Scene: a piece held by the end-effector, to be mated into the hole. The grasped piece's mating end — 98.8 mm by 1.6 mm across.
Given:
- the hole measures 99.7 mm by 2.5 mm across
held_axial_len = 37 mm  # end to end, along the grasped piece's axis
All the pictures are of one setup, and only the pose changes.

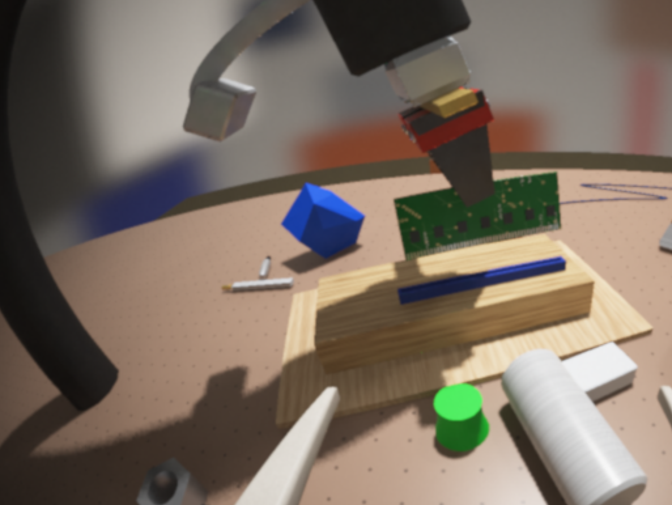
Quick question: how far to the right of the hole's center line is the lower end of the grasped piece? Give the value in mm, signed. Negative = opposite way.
+1.7

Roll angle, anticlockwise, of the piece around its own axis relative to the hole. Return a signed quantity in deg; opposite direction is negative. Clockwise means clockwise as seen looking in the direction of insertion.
-2

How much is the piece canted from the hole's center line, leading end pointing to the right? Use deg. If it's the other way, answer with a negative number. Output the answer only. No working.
+4

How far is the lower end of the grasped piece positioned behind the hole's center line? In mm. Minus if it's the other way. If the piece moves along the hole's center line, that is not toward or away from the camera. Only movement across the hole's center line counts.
+12.8
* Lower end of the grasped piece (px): (486, 243)
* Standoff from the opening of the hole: 13.3 mm

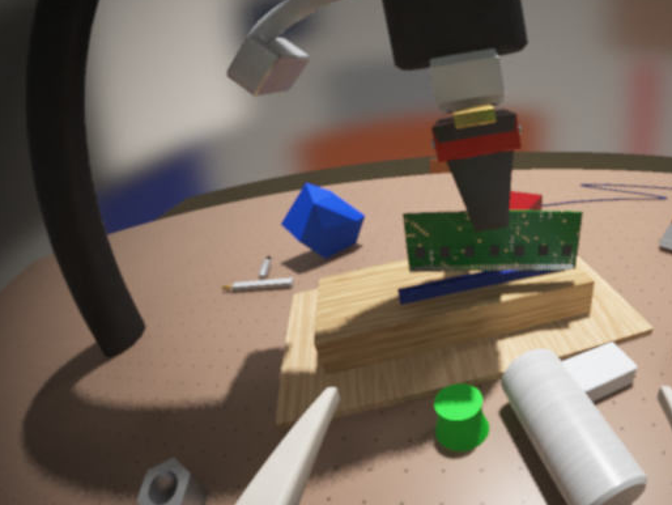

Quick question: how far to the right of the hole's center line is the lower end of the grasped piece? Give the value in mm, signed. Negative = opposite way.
+4.8

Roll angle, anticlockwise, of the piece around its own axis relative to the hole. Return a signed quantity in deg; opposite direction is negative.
-16

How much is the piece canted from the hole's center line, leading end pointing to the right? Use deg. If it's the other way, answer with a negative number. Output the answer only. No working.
-2

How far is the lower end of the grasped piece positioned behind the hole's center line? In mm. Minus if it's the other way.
-0.5
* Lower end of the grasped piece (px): (493, 270)
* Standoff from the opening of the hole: 2.2 mm

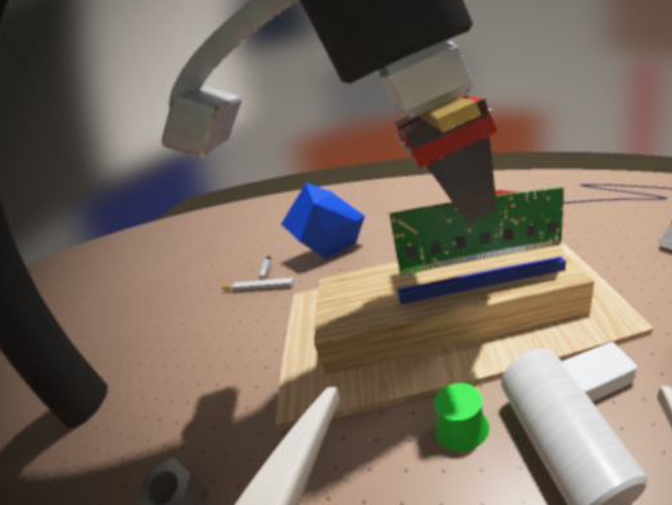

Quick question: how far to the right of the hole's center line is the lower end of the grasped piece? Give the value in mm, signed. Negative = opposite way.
0.0

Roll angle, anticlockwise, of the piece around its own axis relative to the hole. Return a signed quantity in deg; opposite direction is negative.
0

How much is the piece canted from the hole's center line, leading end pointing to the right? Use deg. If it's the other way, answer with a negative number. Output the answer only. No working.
0

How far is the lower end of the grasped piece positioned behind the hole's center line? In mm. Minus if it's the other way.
0.0
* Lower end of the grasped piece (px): (484, 258)
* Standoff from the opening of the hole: 9.9 mm

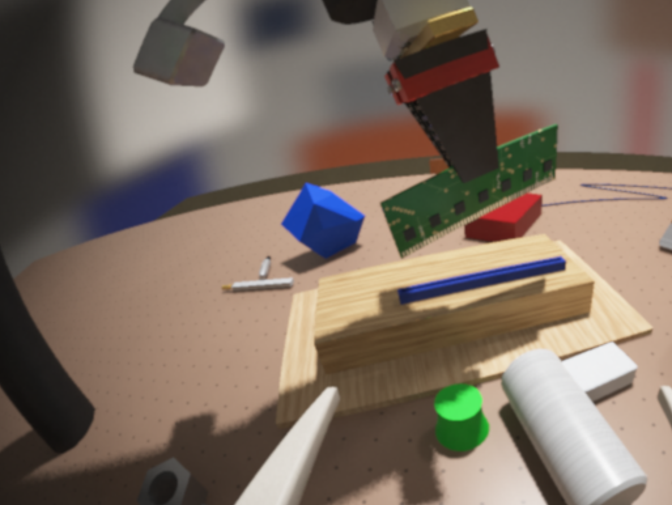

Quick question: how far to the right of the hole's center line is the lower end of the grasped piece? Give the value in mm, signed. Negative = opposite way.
+0.6

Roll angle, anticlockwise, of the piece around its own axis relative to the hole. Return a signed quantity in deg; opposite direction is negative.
+15

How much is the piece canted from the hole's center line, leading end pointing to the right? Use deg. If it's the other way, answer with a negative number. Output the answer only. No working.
+3

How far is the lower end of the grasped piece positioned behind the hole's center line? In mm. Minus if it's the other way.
-5.2
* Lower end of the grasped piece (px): (483, 214)
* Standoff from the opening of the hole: 39.5 mm

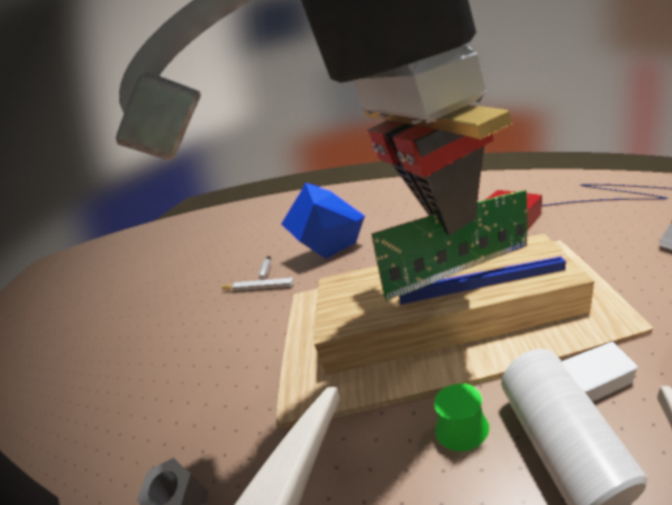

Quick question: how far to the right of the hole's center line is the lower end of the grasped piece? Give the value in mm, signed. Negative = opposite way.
-12.5

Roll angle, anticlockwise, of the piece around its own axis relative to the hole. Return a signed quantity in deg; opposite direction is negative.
+20

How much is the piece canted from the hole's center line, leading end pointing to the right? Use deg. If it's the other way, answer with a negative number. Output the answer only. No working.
0

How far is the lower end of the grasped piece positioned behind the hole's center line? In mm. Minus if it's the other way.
-6.3
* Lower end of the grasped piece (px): (463, 270)
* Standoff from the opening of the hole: 6.6 mm

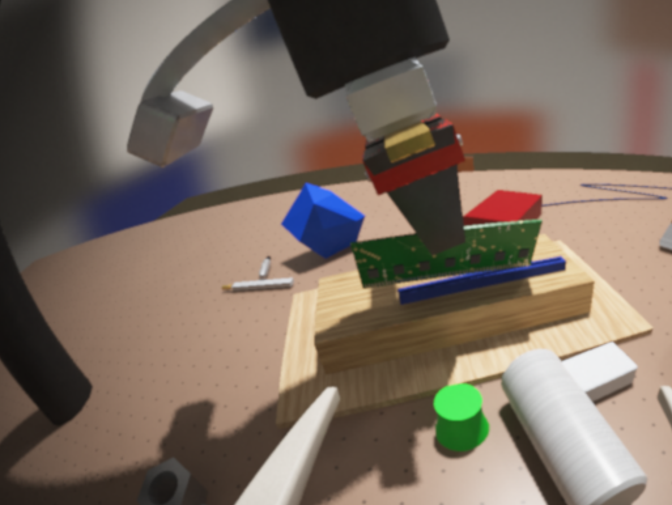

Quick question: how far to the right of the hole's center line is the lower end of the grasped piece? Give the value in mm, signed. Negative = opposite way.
-21.4

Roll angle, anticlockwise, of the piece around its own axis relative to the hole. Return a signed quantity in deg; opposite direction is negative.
-4

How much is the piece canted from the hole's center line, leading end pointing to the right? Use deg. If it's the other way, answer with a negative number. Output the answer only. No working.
-5

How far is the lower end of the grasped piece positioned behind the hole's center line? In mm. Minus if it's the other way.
-5.8
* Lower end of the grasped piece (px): (448, 275)
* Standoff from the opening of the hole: 3.8 mm

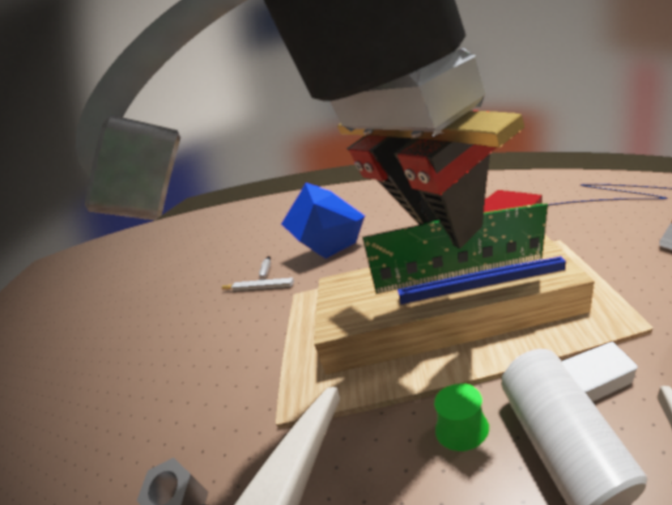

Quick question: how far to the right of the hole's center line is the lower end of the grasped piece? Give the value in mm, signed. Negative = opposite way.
-13.3

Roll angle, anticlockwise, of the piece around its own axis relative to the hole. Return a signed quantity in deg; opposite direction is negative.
+1

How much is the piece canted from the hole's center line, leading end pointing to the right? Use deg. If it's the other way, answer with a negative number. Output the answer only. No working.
-2

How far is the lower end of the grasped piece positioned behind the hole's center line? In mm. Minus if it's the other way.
-9.5
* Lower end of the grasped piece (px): (462, 274)
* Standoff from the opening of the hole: 5.6 mm

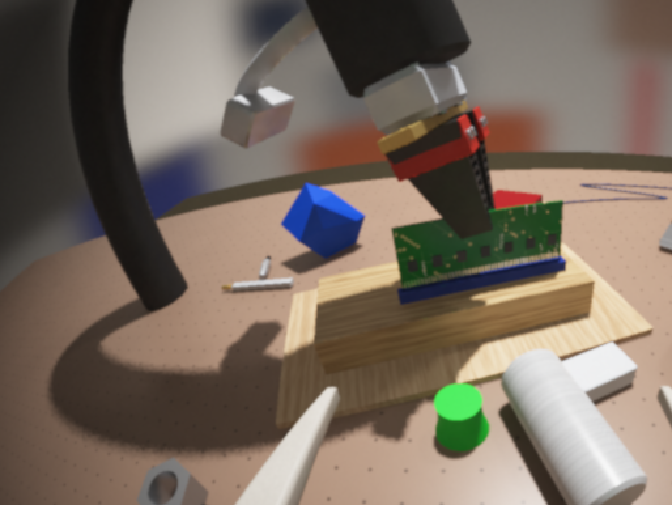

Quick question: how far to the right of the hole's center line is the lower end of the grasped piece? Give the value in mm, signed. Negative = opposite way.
-0.1

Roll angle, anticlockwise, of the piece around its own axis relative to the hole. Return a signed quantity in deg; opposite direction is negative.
0

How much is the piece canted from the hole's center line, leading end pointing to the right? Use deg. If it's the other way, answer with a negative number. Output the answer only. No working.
0

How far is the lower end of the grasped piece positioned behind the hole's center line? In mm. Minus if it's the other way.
+0.3
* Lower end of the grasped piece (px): (484, 270)
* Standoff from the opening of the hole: 1.5 mm
